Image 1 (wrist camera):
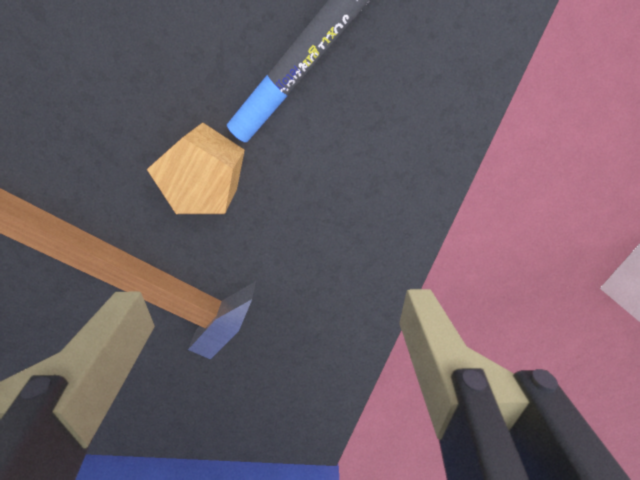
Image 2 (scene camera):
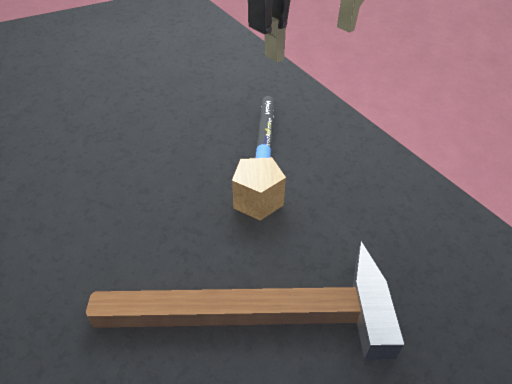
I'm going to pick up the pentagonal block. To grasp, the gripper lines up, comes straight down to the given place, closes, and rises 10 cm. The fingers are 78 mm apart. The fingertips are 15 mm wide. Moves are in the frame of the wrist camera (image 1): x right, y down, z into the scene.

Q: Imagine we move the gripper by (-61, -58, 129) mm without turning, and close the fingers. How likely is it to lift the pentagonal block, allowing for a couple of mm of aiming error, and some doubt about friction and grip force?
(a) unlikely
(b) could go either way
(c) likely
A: b
